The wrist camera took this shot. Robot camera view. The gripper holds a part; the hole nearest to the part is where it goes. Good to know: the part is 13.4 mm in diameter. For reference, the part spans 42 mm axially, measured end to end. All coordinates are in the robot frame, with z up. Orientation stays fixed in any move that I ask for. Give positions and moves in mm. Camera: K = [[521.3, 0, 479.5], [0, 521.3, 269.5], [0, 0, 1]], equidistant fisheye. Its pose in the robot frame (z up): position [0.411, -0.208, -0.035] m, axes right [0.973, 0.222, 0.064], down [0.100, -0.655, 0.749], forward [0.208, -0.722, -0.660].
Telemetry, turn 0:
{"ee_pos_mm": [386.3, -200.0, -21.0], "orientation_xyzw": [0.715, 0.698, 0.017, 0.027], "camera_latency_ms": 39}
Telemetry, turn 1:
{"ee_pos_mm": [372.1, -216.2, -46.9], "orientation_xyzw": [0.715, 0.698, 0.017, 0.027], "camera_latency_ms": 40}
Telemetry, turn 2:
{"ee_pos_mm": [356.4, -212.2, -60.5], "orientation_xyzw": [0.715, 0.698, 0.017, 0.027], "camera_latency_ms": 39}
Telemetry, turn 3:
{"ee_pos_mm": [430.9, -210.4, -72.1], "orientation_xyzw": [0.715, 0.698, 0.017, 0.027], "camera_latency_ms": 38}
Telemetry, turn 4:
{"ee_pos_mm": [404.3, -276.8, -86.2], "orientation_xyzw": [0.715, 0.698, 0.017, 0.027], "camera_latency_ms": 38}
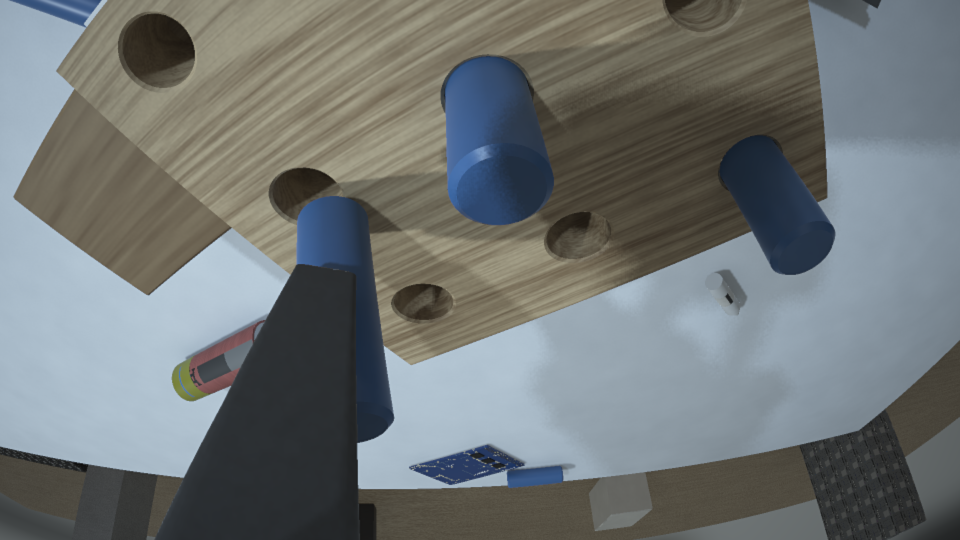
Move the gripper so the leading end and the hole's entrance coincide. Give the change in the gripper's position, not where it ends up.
[-5.3, 2.6, -2.0]
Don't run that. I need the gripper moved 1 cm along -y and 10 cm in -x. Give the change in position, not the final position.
[-100.0, -10.0, 0.0]
